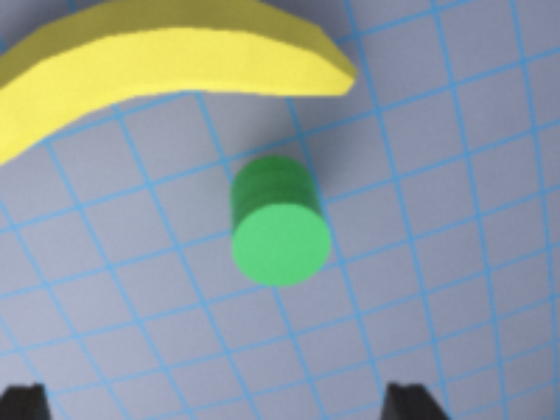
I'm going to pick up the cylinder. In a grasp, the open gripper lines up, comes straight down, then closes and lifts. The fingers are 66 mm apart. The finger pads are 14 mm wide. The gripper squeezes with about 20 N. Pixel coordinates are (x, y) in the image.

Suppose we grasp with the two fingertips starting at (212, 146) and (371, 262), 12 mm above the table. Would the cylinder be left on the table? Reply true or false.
false
